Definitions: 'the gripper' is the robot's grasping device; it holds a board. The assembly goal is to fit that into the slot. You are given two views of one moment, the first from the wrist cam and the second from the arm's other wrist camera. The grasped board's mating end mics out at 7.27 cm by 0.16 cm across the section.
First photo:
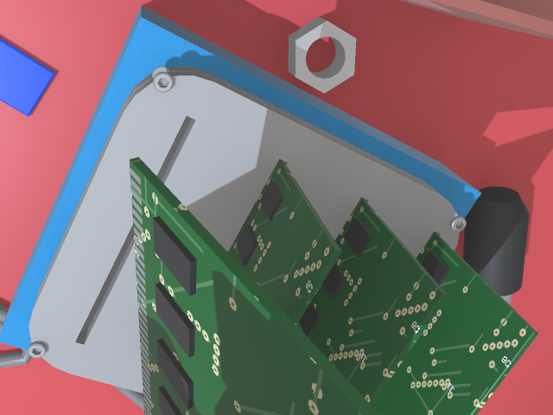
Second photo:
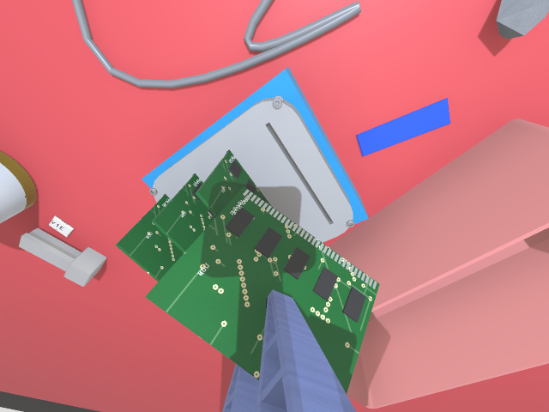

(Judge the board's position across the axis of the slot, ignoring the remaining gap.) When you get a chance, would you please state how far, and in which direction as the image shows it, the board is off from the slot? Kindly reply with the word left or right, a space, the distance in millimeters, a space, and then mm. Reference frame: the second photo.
right 3 mm
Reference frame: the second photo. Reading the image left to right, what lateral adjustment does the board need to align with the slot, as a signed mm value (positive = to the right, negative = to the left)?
-3 mm
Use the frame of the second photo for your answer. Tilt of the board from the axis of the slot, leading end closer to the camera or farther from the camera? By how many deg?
closer, 15°
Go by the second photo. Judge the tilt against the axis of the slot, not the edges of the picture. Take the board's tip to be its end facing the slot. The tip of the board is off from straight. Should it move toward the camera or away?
away
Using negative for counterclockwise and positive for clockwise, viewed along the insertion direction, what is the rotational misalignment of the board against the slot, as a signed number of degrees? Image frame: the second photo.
-29°
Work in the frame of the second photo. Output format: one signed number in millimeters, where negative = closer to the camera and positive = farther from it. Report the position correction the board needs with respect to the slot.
-6
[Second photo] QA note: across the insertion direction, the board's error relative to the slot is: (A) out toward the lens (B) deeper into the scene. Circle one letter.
B
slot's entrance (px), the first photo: (131, 237)
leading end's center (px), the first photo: (142, 314)
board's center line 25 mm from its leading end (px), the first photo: (208, 409)
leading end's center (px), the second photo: (310, 235)
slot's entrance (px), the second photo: (302, 178)
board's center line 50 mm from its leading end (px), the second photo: (249, 345)
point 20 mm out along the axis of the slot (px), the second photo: (302, 194)
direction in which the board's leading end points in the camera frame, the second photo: [0.49, -0.67, 0.55]
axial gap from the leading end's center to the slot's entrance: 46 mm
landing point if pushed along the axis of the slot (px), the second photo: (308, 187)
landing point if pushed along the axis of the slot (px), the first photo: (142, 216)
